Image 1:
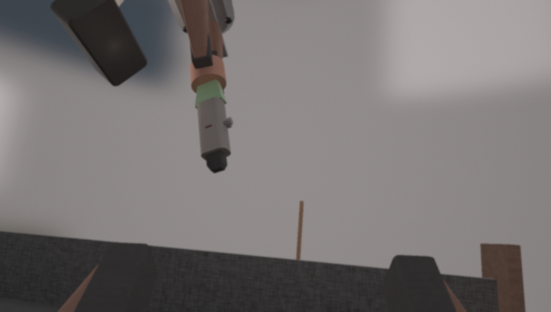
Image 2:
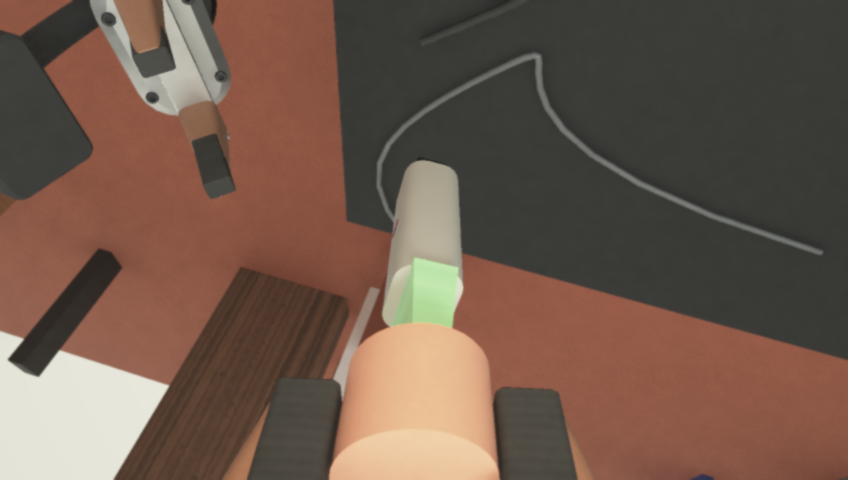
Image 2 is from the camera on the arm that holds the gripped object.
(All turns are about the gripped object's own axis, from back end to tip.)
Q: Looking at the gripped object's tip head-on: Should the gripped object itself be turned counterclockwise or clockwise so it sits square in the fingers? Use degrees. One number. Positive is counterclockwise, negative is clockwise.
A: -13
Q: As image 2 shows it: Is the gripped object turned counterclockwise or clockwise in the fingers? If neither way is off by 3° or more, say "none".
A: clockwise
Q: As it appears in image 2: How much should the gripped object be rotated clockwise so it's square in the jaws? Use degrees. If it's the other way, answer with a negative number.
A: -13
